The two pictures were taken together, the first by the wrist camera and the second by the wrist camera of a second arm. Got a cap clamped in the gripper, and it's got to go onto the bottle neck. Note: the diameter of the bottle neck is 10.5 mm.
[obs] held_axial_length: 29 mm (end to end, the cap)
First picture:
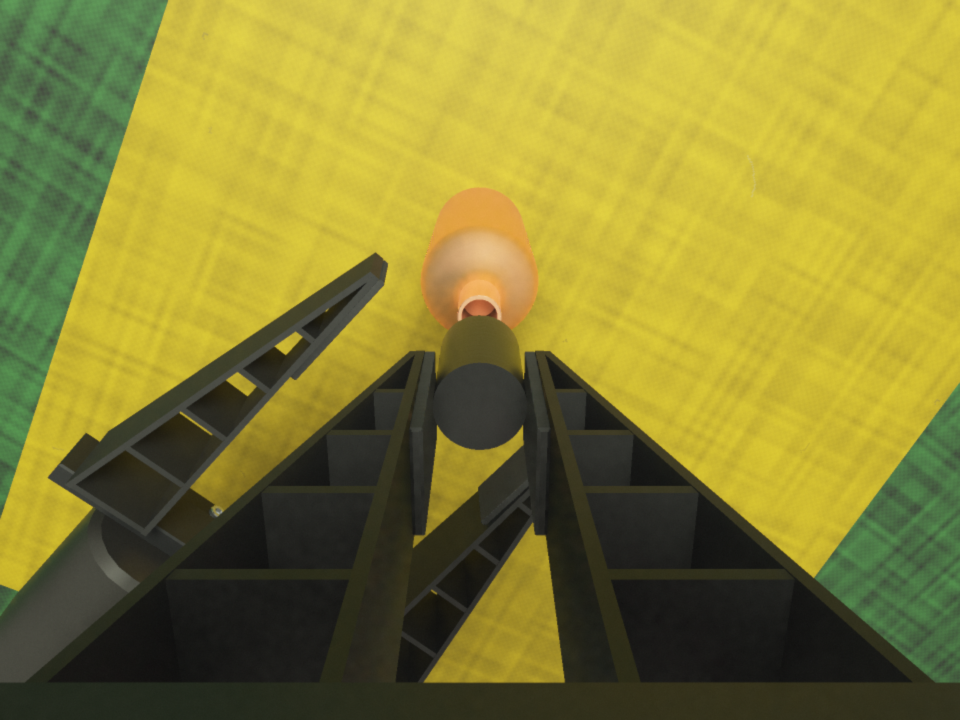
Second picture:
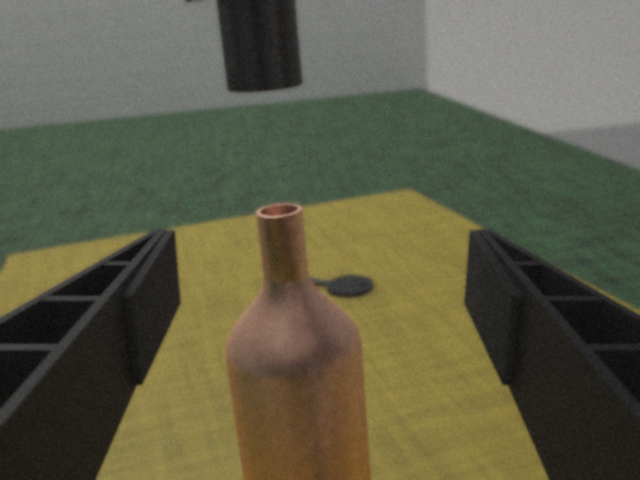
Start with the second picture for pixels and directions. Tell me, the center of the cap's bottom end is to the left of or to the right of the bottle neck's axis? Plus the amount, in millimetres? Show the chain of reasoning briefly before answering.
Leading end at [265, 87], bottle neck at [279, 210]
Gap along the axis ≈ 27.2 mm
Pushed straight on, it lands at [278, 209]
Its miss has a component of 0.6 px to the left
Scale that way ≈ 4.44 px/mm
Offset = 0.6 / 4.44 = 0.1 mm
Answer: Left, 0.1 mm

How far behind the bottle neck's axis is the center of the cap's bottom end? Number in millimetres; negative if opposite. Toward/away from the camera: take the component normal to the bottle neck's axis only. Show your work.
The second picture: leading end at [265, 87], bottle neck at [279, 210]
The first picture: leading end at [479, 352], bottle neck at [479, 316]
Let g be the gap along the axis, d the offset away from the second picture's camera, and s the offset to the right in the second picture
s ≈ -0.1 mm
In the second picture it looks 26.2 mm out along the axis: 0.96 g + 0.28 d = 26.2
In the first picture it looks 7.3 mm out along the axis: 0.28 g - 0.76 d + 0.59 s = 7.3
Solving: g = 27.2 mm, d = 0.3 mm
Answer: +0.3
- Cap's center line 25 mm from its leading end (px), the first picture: [479, 399]
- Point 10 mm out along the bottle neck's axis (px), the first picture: [479, 329]
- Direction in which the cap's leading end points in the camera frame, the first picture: [0.00, -0.33, 0.94]
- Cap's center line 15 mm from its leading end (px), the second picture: [257, 13]
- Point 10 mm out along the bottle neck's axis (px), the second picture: [274, 166]
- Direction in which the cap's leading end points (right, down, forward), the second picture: [0.08, 0.94, 0.32]
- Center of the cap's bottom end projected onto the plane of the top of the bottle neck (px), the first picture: [479, 315]
